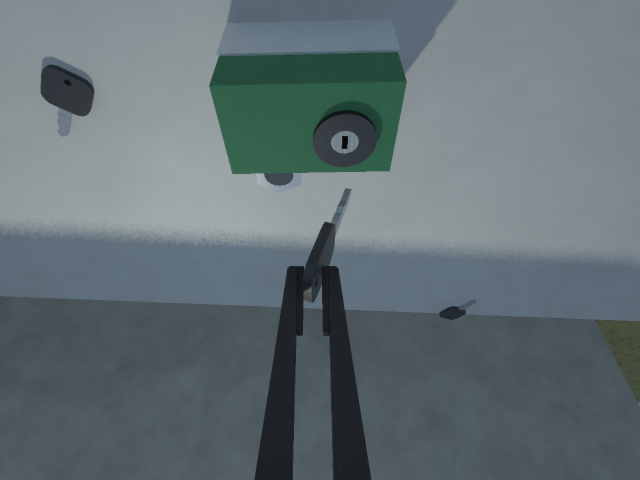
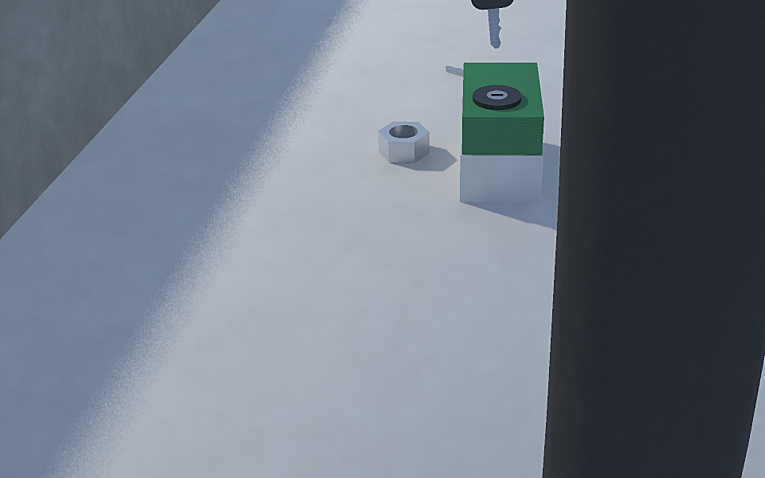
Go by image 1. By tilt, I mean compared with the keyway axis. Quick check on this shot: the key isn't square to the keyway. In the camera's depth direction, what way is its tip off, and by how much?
Toward the camera, 4°

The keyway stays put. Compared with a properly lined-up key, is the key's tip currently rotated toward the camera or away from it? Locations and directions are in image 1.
The tip is rotated 4° toward the camera.

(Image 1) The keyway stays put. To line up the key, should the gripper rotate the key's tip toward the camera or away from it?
Rotate the tip 4° away from the camera.

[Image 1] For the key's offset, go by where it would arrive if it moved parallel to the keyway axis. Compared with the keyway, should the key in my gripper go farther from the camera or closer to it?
It should go closer to the camera.

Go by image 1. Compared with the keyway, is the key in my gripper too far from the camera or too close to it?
It's too far from the camera.

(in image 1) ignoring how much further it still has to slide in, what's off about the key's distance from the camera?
it's too far

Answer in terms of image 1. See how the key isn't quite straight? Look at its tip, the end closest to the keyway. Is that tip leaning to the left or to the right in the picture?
Right

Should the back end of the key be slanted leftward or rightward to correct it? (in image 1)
It should be slanted rightward.

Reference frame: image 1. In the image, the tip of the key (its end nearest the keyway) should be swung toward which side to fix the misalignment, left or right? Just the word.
left
